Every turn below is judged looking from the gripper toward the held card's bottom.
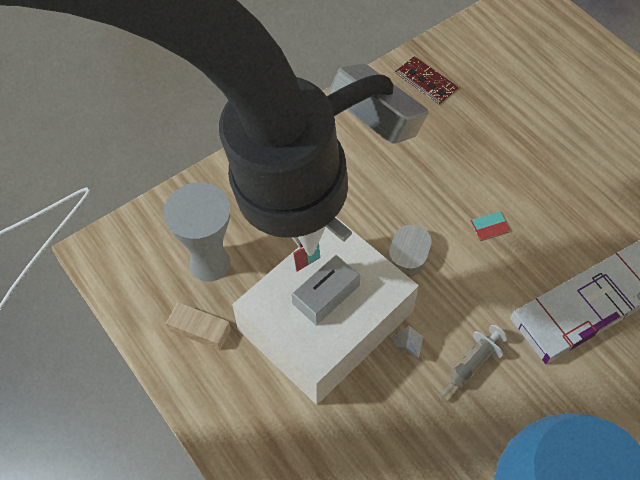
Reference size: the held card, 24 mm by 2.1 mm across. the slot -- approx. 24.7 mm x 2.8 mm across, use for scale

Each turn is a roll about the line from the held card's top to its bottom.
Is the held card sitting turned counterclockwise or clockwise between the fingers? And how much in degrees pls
clockwise, 12°
